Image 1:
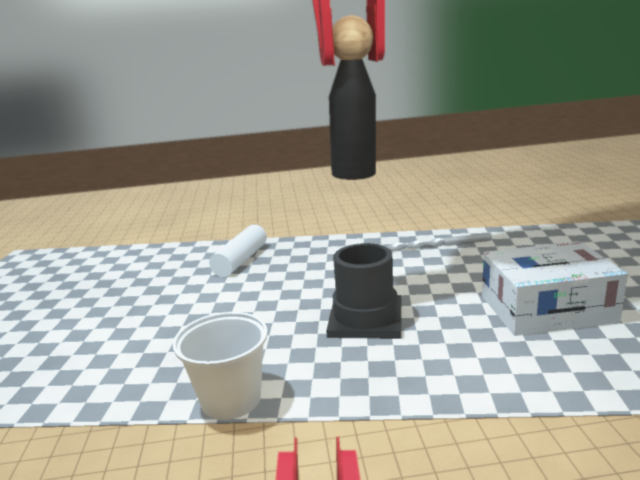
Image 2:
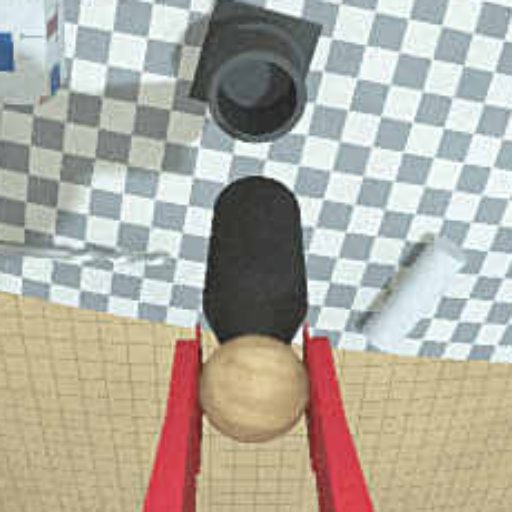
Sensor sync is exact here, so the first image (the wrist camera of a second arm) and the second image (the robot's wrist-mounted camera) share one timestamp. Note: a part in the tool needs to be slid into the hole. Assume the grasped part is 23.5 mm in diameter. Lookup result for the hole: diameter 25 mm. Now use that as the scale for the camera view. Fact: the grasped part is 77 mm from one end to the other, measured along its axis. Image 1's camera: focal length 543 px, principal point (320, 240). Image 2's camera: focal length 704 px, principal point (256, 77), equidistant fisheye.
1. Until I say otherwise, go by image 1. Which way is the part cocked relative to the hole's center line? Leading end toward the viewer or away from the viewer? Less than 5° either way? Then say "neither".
neither
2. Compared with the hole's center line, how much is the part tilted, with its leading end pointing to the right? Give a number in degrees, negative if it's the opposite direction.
-2
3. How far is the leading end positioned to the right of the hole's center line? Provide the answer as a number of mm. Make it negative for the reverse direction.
-2.4
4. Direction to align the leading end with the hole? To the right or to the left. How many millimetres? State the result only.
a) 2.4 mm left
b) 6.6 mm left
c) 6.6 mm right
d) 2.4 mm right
d
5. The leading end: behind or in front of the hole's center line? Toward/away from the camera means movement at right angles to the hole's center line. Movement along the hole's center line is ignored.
Behind
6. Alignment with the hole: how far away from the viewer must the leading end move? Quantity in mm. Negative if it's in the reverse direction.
-18.0
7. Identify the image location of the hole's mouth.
(362, 254)
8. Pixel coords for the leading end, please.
(353, 174)
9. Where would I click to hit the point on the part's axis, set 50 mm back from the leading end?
(351, 75)
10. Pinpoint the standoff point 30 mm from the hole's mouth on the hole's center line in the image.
(359, 199)
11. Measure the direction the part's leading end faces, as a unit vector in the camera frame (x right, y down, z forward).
[0.04, 0.93, 0.38]
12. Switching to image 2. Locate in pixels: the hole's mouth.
(257, 98)
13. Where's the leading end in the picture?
(256, 213)
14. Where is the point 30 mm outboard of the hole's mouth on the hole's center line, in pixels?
(260, 139)
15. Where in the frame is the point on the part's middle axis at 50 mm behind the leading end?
(254, 333)
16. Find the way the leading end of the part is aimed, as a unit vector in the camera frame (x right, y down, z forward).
[0.01, -0.34, 0.94]
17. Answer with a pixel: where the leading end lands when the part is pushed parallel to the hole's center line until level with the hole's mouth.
(253, 151)
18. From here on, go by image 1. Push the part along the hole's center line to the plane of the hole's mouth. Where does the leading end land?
(357, 241)
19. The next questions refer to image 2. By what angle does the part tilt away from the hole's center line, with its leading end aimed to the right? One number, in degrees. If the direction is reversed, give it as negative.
2
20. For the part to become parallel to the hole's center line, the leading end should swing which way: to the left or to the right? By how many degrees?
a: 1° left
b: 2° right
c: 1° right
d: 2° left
d
